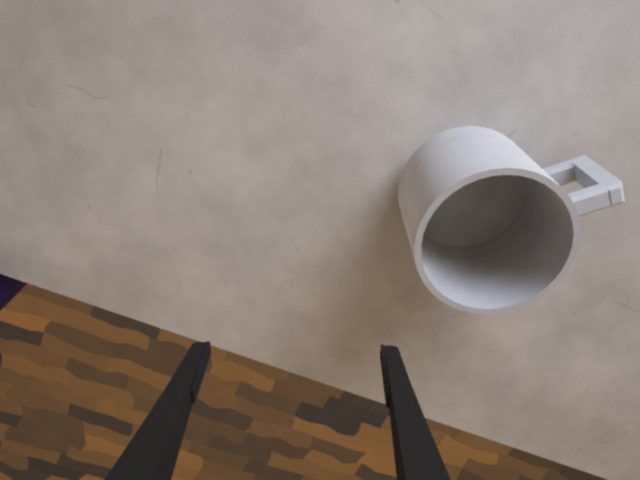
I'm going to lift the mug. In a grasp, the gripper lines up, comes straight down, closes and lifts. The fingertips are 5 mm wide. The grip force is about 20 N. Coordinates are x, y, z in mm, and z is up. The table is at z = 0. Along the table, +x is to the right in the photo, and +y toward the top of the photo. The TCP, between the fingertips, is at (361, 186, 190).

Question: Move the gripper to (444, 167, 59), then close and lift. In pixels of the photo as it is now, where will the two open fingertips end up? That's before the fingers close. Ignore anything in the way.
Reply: (414, 228) and (512, 229)

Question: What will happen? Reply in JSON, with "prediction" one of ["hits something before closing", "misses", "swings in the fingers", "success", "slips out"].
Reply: {"prediction": "hits something before closing"}

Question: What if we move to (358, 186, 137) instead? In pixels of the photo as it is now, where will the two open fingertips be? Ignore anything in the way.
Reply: (230, 265) and (363, 267)

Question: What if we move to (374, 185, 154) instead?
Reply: (266, 290) and (408, 292)

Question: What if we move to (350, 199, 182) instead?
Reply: (178, 297) and (345, 300)

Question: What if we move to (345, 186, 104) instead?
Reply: (215, 229) and (331, 231)

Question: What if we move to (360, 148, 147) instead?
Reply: (237, 358) and (364, 360)

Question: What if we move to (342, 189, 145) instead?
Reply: (186, 270) and (323, 272)

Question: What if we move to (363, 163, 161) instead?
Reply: (238, 348) and (377, 351)

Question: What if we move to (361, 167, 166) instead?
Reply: (228, 350) and (372, 352)
